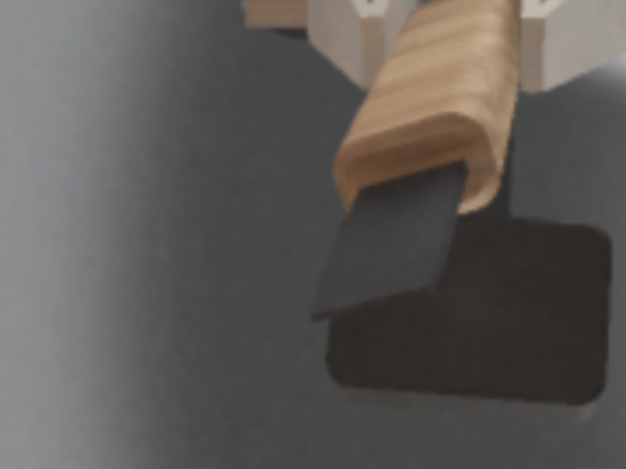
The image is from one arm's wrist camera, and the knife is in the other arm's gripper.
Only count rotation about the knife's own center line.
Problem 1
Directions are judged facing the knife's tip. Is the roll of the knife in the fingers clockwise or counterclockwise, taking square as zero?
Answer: counterclockwise
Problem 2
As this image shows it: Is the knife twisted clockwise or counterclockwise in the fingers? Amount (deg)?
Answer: counterclockwise, 18°
